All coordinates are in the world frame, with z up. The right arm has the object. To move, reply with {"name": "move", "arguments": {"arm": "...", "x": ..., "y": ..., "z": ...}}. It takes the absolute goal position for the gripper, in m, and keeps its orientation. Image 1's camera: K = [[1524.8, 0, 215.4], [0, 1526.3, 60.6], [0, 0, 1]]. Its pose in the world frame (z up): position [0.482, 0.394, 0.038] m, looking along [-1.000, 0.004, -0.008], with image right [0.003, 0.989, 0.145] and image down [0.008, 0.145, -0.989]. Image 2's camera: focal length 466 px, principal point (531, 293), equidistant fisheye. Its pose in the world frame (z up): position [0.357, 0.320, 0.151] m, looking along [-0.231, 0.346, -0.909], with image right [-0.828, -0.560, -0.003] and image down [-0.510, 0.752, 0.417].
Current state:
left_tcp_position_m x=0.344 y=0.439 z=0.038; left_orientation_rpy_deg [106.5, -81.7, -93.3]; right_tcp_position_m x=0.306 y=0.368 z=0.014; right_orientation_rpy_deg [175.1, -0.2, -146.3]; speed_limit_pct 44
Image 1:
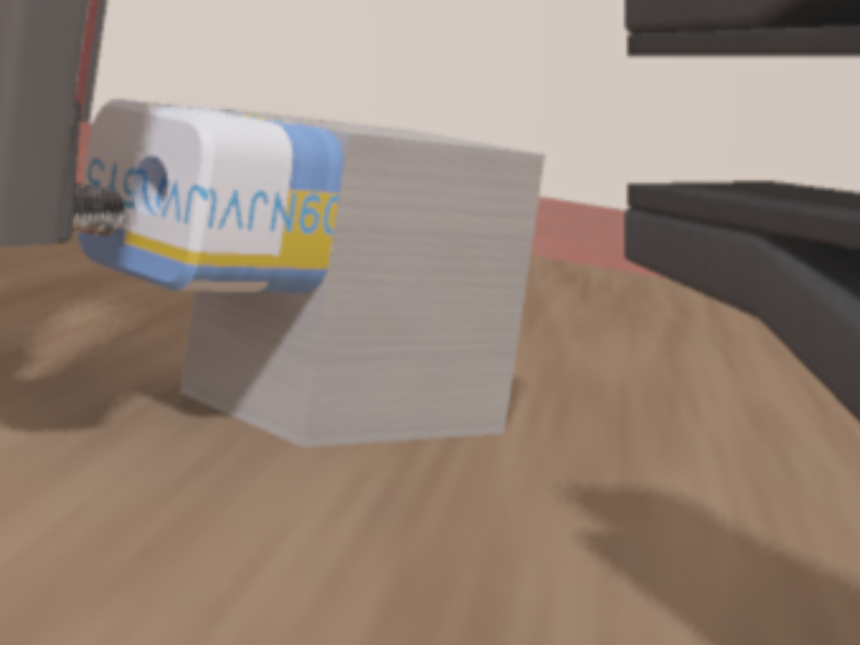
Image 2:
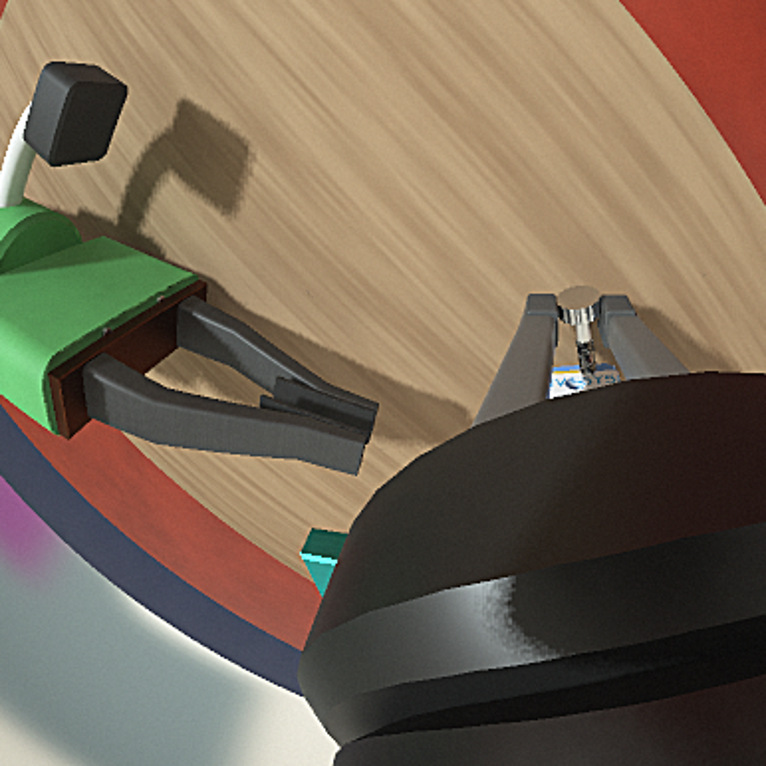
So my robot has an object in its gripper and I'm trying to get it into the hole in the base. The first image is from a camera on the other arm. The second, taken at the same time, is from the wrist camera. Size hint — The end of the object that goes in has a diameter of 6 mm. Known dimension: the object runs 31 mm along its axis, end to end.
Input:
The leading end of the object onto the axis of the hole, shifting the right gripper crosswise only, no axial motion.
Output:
{"name": "move", "arguments": {"arm": "right", "x": 0.310, "y": 0.371, "z": 0.018}}

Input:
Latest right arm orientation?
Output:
[175.1, -0.2, -146.3]
